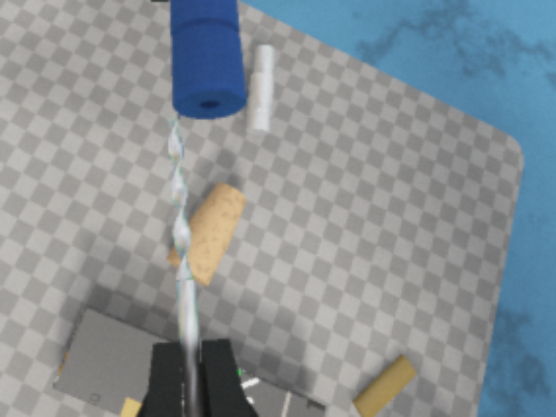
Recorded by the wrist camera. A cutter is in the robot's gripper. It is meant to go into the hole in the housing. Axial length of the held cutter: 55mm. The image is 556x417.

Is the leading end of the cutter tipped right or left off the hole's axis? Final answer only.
left

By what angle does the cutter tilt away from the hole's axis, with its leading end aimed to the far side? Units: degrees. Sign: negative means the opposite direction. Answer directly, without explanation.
0

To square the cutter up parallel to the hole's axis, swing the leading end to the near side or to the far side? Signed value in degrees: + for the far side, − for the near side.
0

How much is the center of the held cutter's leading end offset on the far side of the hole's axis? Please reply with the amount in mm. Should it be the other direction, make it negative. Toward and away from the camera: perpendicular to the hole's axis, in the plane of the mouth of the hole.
-0.3

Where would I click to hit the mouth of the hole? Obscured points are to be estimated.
[209, 105]

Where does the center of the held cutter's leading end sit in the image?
[173, 115]

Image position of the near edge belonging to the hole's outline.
[210, 101]

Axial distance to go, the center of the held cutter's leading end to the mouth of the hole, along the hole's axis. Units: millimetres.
1.9 mm

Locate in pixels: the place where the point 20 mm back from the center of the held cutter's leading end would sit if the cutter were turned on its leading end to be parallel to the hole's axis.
[176, 219]

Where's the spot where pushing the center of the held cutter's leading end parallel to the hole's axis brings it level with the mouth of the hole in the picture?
[173, 107]
